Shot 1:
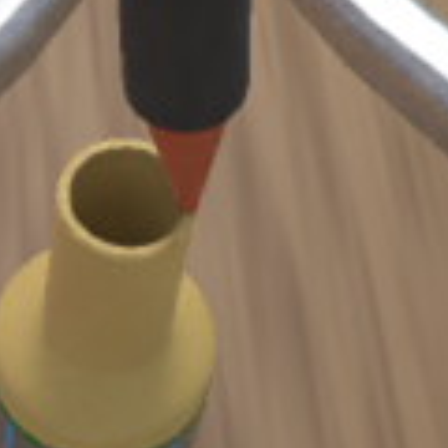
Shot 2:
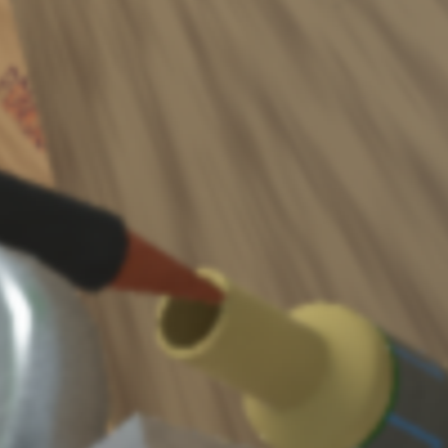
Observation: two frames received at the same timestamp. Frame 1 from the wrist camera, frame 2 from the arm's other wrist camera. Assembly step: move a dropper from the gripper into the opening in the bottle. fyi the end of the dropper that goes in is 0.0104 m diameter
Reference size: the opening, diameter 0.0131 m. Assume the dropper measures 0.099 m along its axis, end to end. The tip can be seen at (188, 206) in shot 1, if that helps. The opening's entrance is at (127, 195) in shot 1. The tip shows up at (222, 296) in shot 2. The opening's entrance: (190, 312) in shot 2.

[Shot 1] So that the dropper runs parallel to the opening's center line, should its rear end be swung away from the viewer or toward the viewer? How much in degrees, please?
4.0° away
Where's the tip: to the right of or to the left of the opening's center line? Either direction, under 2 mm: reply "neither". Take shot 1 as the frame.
right
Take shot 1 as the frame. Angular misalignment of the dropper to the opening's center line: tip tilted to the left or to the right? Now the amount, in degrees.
6.9° right
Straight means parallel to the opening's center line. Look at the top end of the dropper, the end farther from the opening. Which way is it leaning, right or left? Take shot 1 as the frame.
Left
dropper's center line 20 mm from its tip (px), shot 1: (186, 102)
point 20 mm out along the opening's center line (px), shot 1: (146, 83)
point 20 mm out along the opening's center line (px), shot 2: (101, 263)
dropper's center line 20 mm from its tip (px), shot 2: (121, 260)
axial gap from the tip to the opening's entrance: 0.3 mm
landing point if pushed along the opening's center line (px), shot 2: (223, 297)
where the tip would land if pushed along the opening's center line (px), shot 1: (188, 208)
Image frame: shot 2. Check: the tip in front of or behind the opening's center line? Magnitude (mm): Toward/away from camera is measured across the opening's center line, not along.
4.9 mm in front
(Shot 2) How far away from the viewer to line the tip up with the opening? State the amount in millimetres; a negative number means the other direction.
4.9
